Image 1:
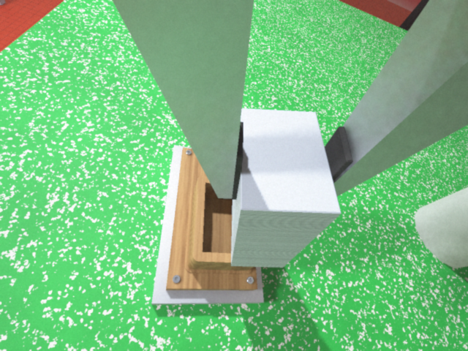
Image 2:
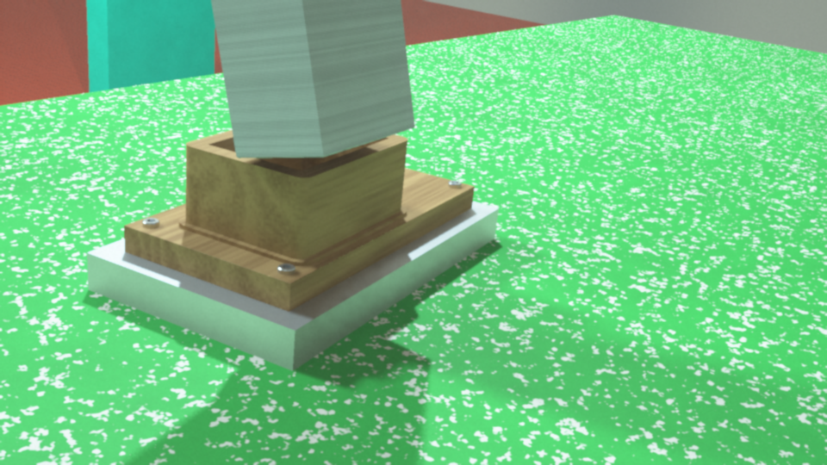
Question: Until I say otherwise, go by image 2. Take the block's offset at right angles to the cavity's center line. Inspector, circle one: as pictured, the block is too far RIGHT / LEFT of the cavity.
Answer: Right

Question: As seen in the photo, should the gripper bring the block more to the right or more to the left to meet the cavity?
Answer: It should bring it more to the left.

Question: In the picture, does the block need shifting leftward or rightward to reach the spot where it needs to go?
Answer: It needs shifting leftward.

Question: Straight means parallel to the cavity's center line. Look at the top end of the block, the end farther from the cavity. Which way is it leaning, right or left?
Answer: Left

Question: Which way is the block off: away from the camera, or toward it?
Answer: toward

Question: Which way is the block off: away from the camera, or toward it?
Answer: toward

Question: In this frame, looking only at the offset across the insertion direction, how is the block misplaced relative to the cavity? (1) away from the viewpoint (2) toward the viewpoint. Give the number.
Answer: 2

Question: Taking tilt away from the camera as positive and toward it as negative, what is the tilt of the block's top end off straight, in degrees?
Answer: +8.8°

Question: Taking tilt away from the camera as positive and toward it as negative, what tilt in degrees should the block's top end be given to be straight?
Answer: -8.8°
